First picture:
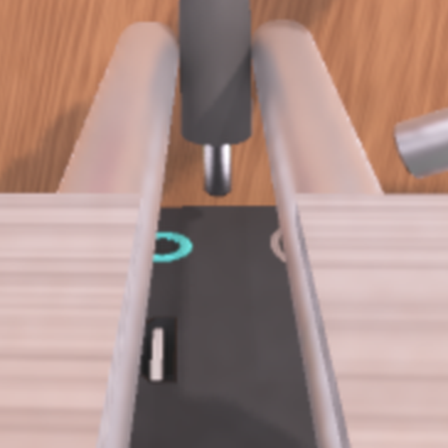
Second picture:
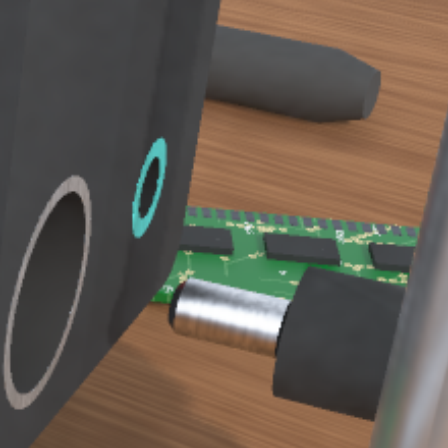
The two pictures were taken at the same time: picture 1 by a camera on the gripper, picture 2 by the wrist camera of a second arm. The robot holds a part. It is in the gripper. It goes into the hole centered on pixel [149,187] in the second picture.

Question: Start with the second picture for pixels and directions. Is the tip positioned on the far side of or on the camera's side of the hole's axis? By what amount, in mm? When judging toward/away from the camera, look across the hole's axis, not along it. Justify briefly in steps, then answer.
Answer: The second picture: tip at [174, 303], hole at [149, 187]
The first picture: tip at [217, 192], hole at [162, 246]
Let g be the gap along the axis, d the offset away from the second picture's camera, and s the offset downward in the second picture
s ≈ 10.3 mm
In the second picture it looks 4.9 mm out along the axis: 0.97 g + 0.23 d - 0.01 s = 4.9
In the first picture it looks 10.1 mm across the axis (right is positive): -0.9 d + 0.43 s = 10.1
Solving: g = 6.7 mm, d = -6.3 mm
Final answer: Camera's side, 6.3 mm
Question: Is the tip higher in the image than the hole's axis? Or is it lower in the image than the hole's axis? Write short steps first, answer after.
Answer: Tip at [174, 303], hole at [149, 187]
Gap along the axis ≈ 6.5 mm
Pushed straight in, it lands at [107, 288]
Its miss has a component of 106.9 px down in the image
Scale that way ≈ 10.36 px/mm
Offset = 106.9 / 10.36 = 10.3 mm
Final answer: Lower
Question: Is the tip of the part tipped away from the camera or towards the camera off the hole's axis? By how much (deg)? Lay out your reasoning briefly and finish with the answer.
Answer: If it were straight, the part would be seen about 78° from end-on
It's seen about 78° from end-on
Its tail end leans 78 - 78 = 0°
Final answer: 0°
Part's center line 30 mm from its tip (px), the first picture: [214, 28]
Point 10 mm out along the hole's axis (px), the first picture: [160, 191]
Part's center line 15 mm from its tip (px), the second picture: [337, 342]
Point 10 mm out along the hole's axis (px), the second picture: [251, 209]
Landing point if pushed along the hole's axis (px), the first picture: [218, 226]
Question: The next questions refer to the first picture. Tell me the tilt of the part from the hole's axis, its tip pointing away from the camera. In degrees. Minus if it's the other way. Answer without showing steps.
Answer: 0
